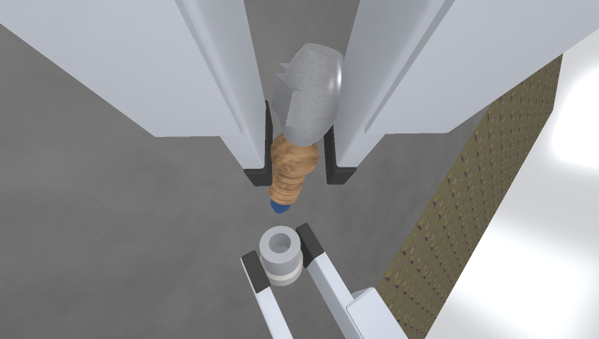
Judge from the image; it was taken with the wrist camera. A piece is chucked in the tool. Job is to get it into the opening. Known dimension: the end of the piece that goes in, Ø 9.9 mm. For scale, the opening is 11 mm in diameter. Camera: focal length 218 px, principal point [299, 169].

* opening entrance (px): [279, 242]
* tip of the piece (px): [278, 209]
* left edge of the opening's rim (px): [268, 244]
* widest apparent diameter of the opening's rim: 23 px
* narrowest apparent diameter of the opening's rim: 20 px
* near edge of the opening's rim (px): [280, 253]
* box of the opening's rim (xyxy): [268, 233, 291, 253]
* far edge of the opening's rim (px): [279, 233]
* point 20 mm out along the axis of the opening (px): [277, 218]
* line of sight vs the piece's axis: 37°
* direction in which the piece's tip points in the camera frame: [-0.23, 0.72, 0.66]
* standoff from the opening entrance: 12.3 mm
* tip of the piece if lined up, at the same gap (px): [278, 228]
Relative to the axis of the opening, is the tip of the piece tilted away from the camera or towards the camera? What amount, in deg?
3° away
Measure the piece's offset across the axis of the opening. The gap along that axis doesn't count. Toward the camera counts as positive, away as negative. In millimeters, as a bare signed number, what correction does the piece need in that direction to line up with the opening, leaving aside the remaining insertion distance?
10.7
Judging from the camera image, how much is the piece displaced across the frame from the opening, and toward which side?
1.0 mm toward the right
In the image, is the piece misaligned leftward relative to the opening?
No
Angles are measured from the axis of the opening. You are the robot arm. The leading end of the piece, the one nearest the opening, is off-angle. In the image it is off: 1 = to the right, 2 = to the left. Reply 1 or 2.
2
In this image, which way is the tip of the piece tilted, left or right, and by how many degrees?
Left, 13 degrees
